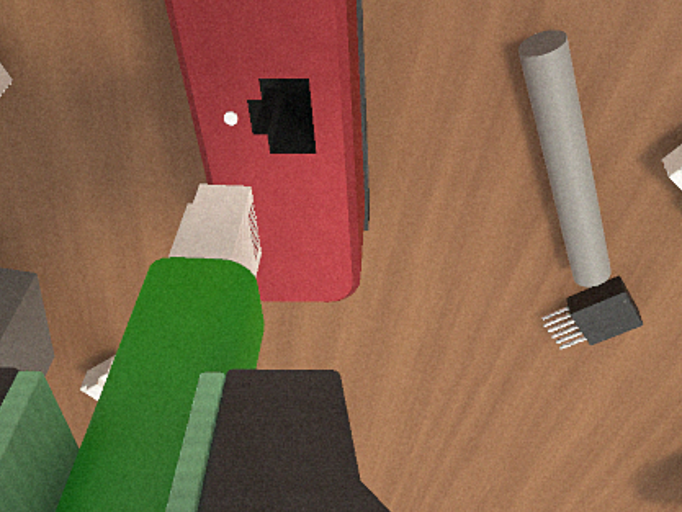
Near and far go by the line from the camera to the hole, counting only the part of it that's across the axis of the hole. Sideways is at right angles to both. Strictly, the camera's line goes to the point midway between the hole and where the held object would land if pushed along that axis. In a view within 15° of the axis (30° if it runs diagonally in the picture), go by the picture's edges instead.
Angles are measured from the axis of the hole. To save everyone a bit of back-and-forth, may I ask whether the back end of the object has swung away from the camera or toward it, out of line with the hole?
Away
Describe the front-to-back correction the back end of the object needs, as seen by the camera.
Leaning toward the camera
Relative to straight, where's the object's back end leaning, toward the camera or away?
It's leaning away from the camera.
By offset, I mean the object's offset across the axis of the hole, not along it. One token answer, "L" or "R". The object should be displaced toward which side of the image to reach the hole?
R
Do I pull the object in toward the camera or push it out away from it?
Pull it in toward the camera, 6.3 mm.
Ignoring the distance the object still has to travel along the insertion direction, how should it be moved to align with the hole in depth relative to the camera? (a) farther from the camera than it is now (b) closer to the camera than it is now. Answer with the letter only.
b
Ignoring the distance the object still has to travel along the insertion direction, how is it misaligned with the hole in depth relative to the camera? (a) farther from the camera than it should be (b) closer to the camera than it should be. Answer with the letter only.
a
